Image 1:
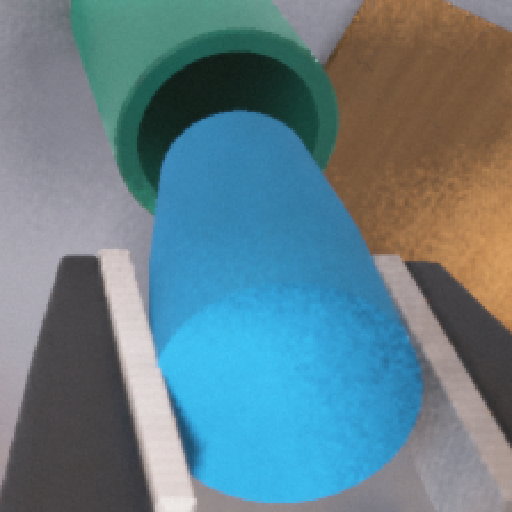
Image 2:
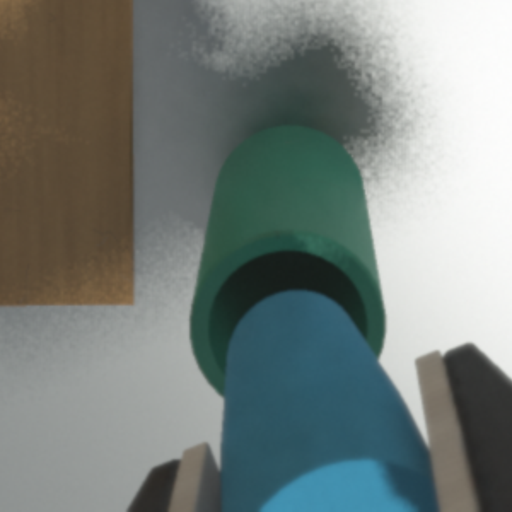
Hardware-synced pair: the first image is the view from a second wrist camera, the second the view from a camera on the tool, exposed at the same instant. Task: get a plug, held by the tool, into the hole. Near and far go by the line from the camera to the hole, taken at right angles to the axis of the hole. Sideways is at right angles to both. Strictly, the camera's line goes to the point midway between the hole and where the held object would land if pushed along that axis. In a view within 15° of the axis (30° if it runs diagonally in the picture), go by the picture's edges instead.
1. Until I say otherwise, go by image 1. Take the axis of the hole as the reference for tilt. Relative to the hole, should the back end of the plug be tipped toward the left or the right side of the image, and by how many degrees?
Toward the right side, 6 degrees
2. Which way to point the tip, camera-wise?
Toward the camera.
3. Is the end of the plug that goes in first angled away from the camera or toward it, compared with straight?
away
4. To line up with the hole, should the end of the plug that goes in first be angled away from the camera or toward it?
toward
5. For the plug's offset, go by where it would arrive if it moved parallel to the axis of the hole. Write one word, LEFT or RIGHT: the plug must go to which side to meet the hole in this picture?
RIGHT
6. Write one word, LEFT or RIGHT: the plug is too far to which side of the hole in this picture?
LEFT
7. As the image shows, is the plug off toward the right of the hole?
No
